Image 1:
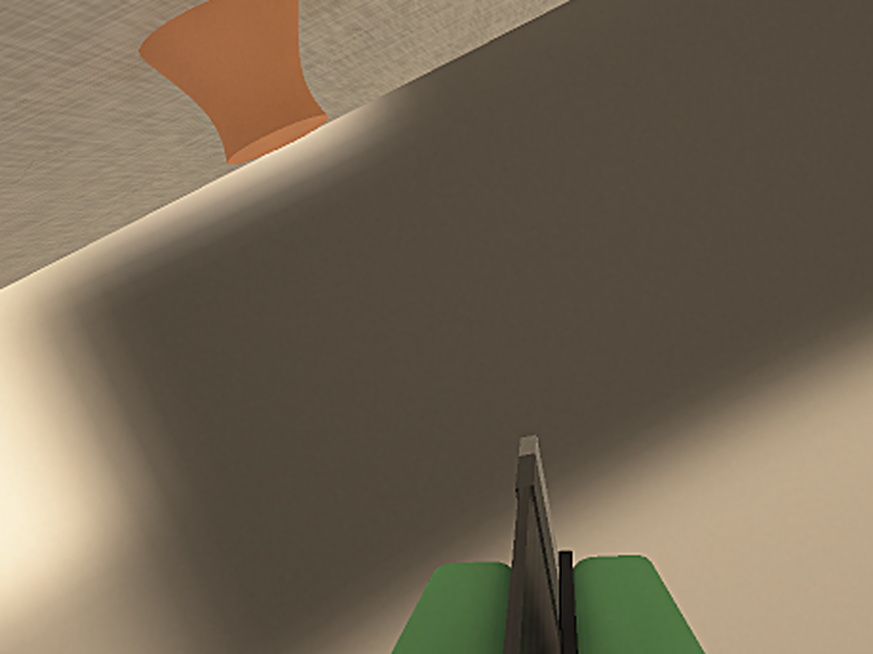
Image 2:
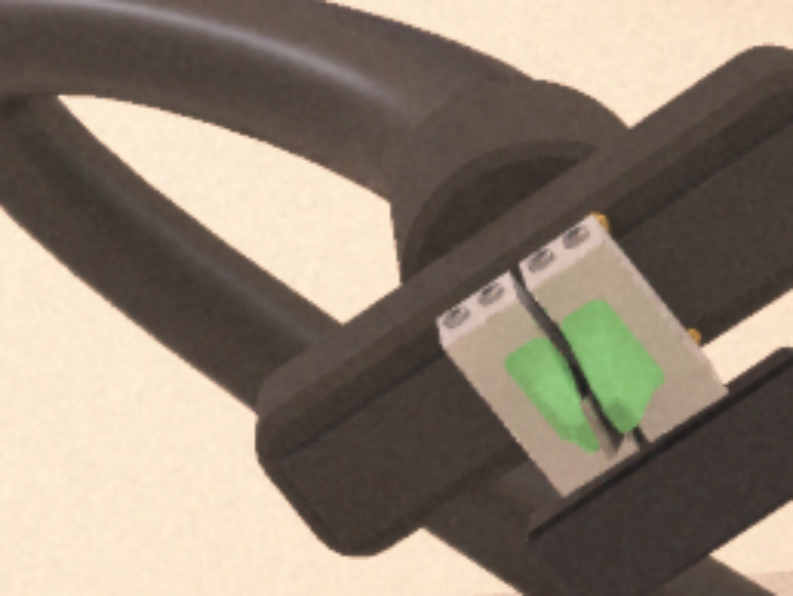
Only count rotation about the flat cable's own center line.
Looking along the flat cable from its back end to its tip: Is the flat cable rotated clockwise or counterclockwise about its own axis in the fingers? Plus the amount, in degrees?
10° counterclockwise
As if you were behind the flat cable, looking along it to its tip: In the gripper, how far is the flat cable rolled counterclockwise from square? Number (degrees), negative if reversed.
10
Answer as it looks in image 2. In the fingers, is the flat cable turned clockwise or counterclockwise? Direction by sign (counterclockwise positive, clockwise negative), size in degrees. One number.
-10
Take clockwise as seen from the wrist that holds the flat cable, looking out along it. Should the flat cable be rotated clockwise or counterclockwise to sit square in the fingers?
clockwise
